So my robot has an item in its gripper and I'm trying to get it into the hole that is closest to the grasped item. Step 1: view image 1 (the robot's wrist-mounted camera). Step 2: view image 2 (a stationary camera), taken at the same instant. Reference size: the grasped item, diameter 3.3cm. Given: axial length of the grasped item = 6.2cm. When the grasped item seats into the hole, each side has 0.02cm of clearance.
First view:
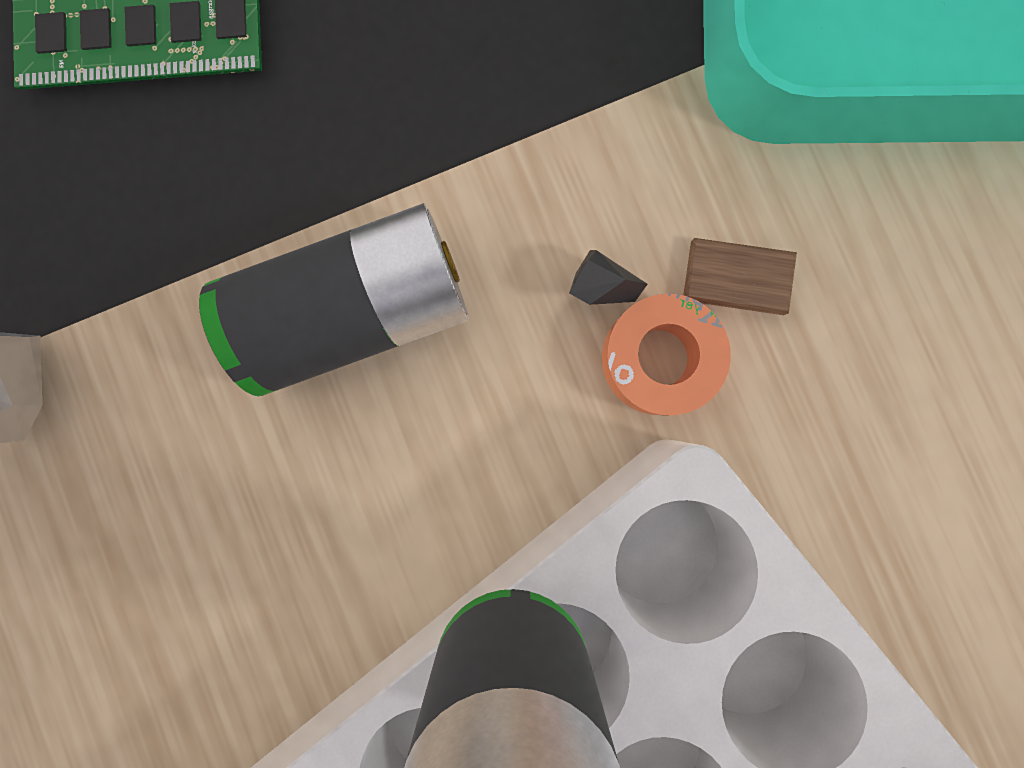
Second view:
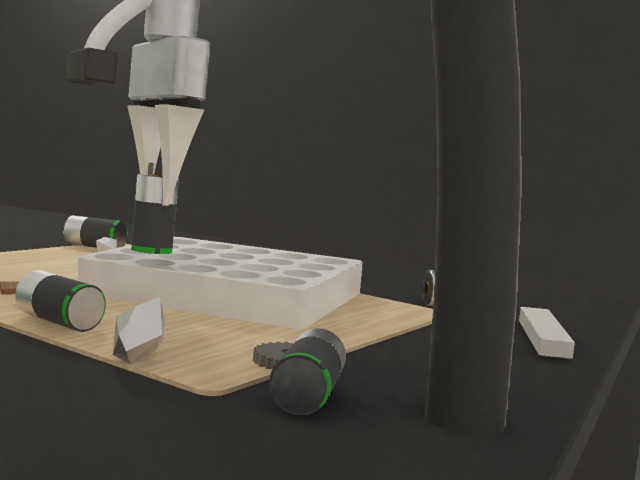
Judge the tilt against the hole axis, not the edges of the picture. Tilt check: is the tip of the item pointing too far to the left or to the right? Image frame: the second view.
left

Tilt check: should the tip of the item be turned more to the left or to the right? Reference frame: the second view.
right

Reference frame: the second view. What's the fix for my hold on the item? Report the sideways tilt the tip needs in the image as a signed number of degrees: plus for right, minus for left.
2°

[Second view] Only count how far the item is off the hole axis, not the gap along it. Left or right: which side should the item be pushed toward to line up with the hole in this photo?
right

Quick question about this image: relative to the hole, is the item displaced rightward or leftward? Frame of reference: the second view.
It's displaced leftward.

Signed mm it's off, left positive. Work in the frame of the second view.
3 mm

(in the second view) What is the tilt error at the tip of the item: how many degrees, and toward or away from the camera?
3° toward the camera

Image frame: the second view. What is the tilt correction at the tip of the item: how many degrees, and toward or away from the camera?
3° away from the camera

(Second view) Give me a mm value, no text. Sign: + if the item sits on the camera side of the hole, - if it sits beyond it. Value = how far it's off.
12

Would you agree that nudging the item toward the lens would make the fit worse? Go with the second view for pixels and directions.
Yes

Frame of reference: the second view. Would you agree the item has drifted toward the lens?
Yes
